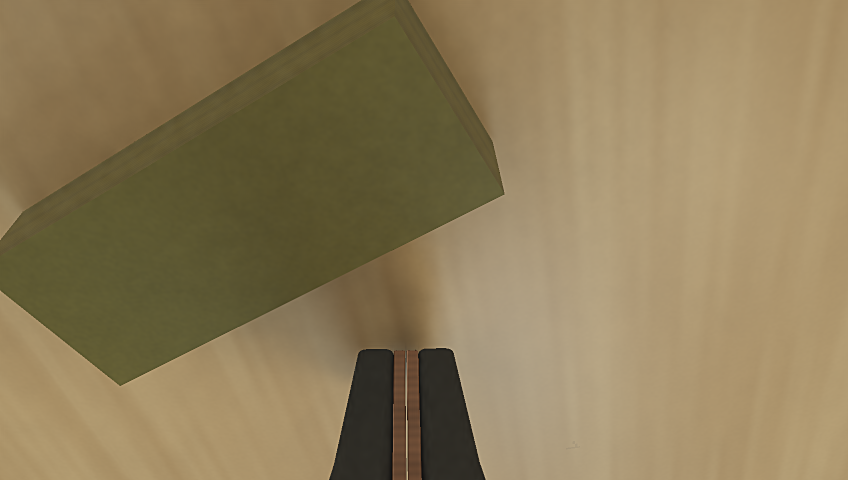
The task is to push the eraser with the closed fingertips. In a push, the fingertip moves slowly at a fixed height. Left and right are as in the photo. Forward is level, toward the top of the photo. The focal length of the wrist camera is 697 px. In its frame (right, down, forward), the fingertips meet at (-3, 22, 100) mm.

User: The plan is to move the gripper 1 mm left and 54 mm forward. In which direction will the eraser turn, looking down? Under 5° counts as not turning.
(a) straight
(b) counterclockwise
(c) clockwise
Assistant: b

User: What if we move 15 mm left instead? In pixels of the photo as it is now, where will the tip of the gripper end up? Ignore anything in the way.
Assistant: (305, 397)
